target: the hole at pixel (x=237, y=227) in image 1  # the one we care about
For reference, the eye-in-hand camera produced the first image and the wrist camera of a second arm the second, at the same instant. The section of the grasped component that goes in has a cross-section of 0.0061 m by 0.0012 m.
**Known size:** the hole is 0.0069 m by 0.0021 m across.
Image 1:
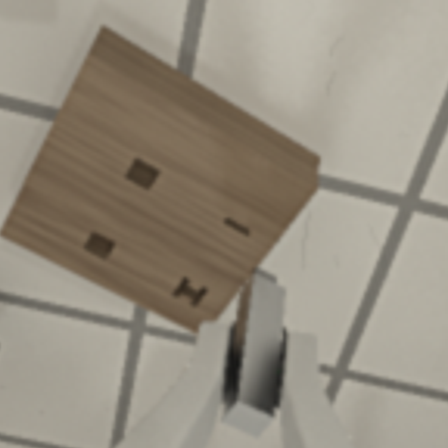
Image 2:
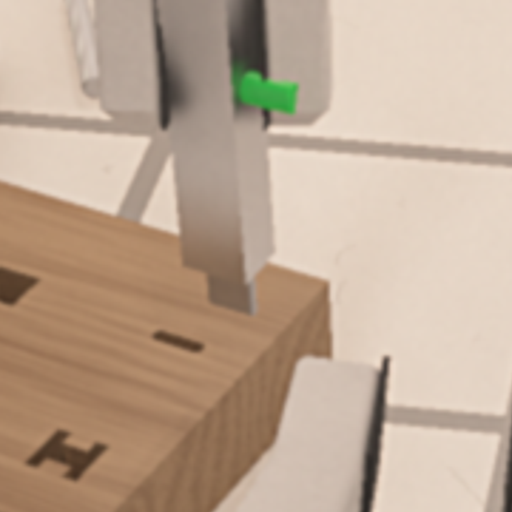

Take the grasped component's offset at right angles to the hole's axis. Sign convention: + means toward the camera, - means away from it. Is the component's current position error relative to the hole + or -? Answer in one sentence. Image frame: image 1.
The error is -.
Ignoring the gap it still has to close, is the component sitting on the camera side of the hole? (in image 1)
No
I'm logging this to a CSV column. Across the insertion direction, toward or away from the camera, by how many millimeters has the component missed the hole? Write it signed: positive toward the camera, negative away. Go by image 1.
-5.2
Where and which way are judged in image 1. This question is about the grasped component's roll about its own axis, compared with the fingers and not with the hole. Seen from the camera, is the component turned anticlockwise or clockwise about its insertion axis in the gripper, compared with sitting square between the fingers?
Clockwise
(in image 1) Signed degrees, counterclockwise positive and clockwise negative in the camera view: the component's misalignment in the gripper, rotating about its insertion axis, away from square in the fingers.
-24.9°
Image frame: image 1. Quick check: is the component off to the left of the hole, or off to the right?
It's off to the right.
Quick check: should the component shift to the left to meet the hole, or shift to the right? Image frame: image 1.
It should shift to the left.
